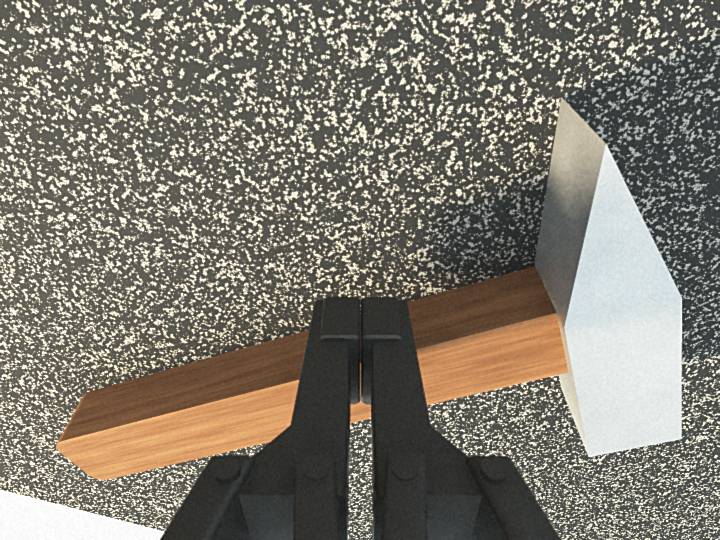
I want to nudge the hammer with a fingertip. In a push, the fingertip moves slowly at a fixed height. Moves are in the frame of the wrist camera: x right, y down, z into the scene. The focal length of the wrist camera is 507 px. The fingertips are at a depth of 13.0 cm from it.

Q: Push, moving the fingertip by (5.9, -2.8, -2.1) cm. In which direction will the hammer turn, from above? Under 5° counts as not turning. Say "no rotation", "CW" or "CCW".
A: CW

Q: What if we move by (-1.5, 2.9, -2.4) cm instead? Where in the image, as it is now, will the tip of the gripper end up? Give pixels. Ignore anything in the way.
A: (288, 483)

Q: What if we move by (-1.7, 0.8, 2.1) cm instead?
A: (303, 348)
